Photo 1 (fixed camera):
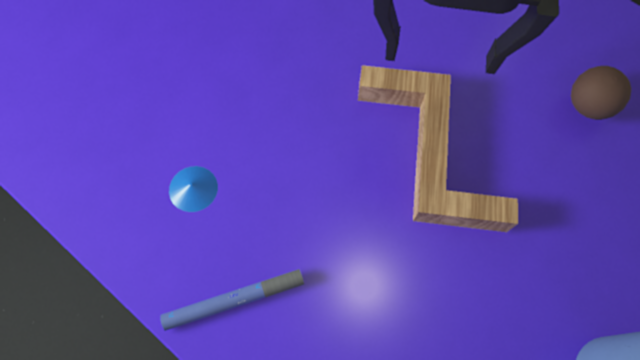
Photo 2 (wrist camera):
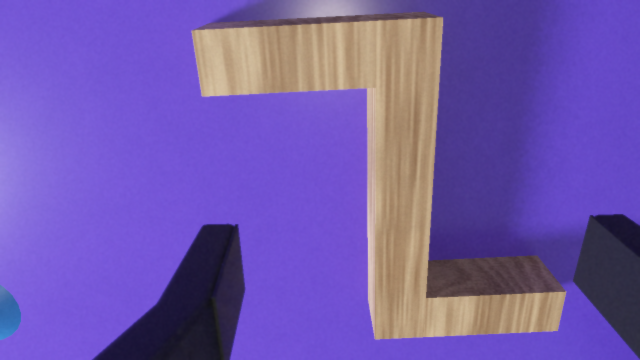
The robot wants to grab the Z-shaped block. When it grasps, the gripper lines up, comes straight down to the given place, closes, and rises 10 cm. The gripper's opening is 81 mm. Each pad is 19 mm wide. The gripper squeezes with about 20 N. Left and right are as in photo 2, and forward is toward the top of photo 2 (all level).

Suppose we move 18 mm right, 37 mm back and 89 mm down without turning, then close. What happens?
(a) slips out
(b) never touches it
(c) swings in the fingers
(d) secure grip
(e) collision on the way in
b
